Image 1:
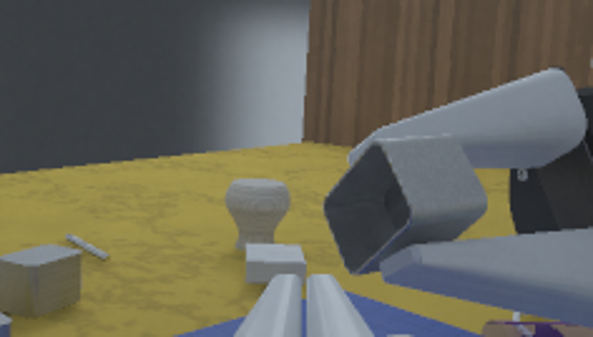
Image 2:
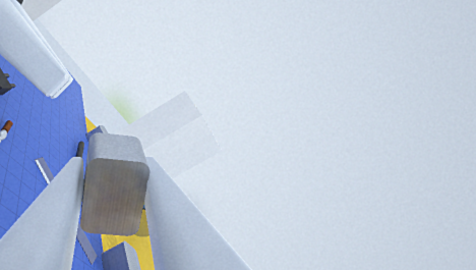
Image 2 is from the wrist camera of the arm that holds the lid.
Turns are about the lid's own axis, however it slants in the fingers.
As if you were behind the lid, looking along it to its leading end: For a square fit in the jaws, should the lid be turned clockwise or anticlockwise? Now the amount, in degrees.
8° anticlockwise
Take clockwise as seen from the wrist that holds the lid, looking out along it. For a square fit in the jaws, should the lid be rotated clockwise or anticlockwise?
Anticlockwise
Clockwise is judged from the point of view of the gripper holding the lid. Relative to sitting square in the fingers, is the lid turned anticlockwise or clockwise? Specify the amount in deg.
8° clockwise
